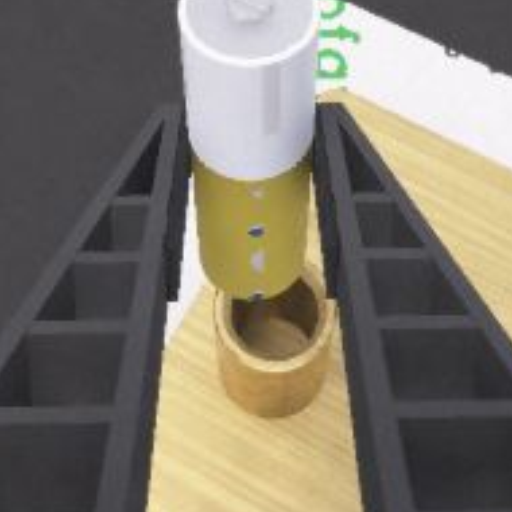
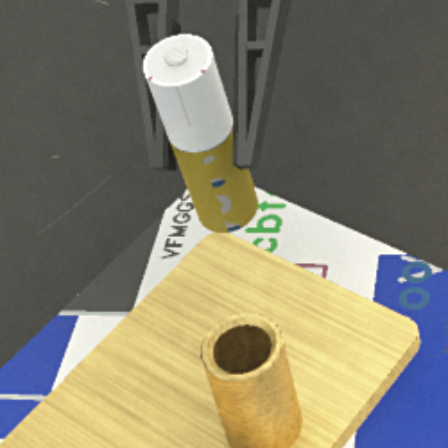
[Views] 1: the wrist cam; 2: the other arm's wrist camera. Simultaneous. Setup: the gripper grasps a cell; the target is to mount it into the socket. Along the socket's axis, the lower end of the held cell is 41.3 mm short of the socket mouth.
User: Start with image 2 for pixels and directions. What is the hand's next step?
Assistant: Swing the cell's tail end 3° to the right and 7° away from the viewer, pivoting on its tip. Shift the cell 5.5 mm to the left and 4.2 mm toward the viewer. Then slide it straight in.
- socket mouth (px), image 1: (274, 308)
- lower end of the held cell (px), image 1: (252, 252)
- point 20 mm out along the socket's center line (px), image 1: (276, 266)
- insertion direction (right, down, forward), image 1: [-0.01, 0.53, 0.85]
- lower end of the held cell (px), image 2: (228, 208)
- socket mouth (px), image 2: (241, 345)
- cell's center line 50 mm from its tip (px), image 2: (177, 58)
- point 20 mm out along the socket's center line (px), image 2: (226, 290)
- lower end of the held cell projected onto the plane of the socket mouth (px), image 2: (259, 325)
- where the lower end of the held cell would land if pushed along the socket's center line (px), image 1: (253, 344)

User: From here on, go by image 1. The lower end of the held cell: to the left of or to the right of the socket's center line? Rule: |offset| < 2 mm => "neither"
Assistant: left

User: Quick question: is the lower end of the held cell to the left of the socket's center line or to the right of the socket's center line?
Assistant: left
